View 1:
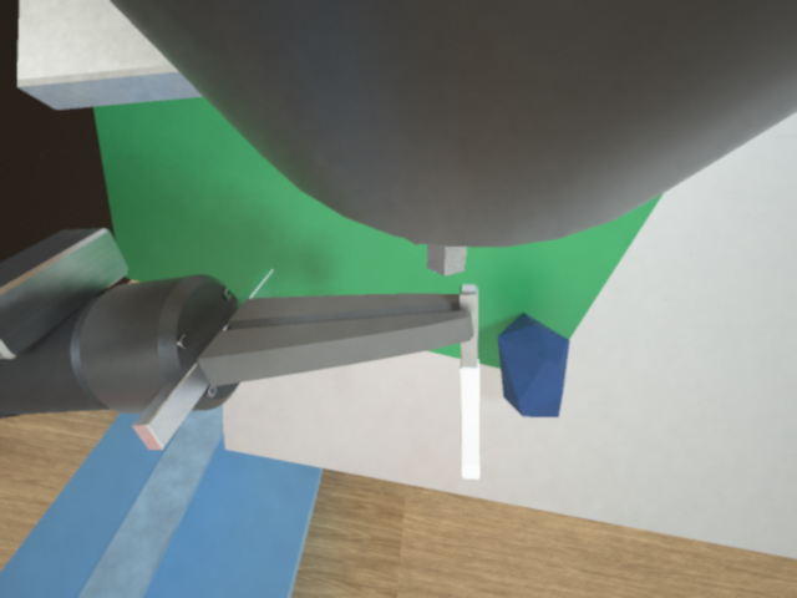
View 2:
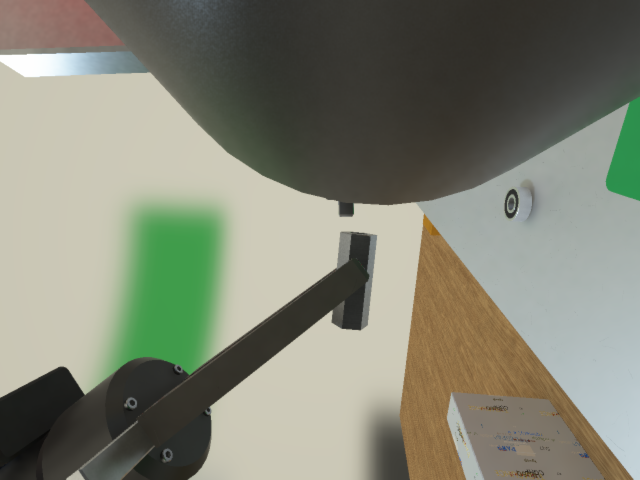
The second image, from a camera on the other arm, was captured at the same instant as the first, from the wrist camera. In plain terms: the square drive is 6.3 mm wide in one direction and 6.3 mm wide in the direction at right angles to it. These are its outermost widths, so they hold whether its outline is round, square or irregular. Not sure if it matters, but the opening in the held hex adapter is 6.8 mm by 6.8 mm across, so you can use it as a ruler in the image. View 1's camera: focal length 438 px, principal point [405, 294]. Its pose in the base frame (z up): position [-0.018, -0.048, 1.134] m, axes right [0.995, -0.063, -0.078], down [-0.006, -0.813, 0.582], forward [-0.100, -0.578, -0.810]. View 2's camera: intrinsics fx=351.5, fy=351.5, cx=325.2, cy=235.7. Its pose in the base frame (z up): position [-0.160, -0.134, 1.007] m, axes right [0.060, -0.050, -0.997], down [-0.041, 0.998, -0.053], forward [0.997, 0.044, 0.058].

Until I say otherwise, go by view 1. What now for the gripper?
Swing the held hex adapter's rear end 4° left and 7° to the far side, pivoting on its leading end. Twist it 3° counterclockwise, as seen from its rear end. Shift the held hex adapter 7.5 mm right and 4.9 mm to the near side. Then guide it straight on.
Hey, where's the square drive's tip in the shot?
[468, 288]
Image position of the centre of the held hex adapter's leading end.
[446, 264]
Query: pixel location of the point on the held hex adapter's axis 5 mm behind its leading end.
[447, 252]
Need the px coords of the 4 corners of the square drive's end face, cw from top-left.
[461, 284], [476, 284], [476, 291], [460, 291]
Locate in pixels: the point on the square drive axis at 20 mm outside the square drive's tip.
[468, 235]
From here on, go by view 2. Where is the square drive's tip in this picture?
[346, 216]
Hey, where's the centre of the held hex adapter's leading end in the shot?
[358, 233]
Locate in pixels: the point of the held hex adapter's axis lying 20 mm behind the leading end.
[353, 282]
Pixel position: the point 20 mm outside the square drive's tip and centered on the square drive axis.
[347, 264]
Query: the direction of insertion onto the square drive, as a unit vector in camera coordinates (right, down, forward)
[-0.02, -1.00, -0.01]
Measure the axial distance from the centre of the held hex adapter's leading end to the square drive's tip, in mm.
7.0
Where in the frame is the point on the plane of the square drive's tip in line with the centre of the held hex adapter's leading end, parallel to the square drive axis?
[358, 215]
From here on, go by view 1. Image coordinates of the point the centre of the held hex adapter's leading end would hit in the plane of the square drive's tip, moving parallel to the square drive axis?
[447, 281]
